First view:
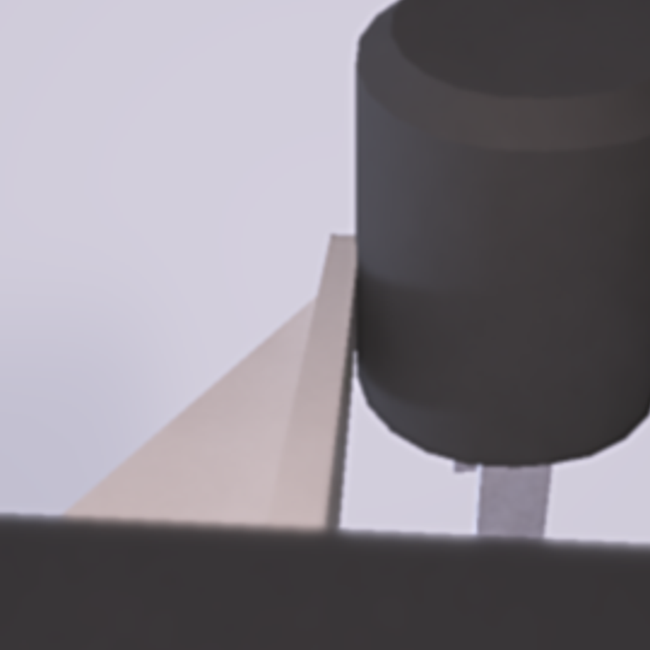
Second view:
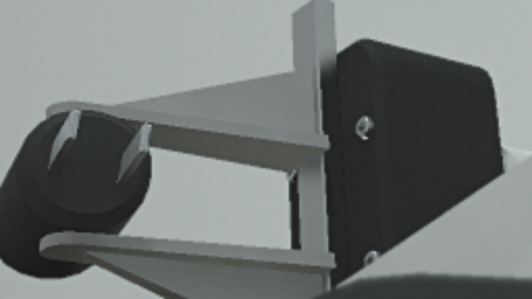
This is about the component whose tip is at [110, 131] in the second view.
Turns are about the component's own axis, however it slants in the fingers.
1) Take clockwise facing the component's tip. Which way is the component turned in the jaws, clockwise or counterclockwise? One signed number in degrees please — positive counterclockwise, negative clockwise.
-8
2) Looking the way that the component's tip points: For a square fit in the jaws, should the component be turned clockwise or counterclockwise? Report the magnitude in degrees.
clockwise, 8°
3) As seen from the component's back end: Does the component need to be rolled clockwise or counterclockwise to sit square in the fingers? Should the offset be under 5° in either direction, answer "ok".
clockwise
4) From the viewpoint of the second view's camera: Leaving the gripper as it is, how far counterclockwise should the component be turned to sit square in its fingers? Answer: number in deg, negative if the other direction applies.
8
